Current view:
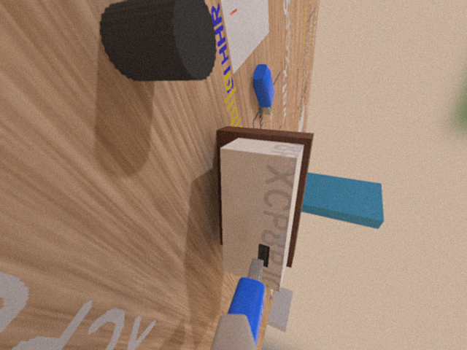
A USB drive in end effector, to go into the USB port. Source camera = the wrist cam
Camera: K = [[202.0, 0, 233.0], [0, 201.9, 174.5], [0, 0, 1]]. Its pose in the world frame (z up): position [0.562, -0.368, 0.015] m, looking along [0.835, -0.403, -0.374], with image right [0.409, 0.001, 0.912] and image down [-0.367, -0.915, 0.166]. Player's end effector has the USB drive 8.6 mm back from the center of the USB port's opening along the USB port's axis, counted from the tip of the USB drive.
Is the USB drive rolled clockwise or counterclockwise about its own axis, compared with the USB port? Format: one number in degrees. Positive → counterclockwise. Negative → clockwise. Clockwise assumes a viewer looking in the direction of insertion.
0
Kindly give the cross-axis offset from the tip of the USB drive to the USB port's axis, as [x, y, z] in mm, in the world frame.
[0.0, 0.0, 0.1]
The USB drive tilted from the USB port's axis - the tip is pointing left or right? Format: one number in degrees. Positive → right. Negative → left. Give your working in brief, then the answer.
Tip at (257, 270)
10 mm back along its center line: (252, 290)
If it were straight, that would be at (248, 290)
The difference has a component of 2.8 px right
At about 2.82 px/mm, that's 2.8 / 2.82 = 1.0 mm
Its tail end leans asin(1.0 / 10) = 6° that way, so its tip points left
Answer: -6
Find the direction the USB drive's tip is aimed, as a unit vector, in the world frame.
[0.99, -0.09, -0.12]
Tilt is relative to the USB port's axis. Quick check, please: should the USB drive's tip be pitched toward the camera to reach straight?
Yes
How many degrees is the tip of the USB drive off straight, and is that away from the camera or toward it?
6°, away from the camera
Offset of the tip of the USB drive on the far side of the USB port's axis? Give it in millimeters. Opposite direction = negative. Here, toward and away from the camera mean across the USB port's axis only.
0.1
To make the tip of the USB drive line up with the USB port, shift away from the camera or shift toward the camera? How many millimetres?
Toward, 0.1 mm
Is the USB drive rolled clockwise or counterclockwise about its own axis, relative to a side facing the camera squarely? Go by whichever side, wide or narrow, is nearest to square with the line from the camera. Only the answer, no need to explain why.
Counterclockwise
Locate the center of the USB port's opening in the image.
(263, 255)
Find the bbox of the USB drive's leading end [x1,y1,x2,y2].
[251, 257, 263, 282]
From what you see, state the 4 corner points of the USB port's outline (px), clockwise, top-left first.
(258, 243), (269, 246), (267, 267), (257, 264)
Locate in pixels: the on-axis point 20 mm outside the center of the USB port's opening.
(247, 293)
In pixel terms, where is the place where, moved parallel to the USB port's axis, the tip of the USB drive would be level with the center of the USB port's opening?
(263, 255)
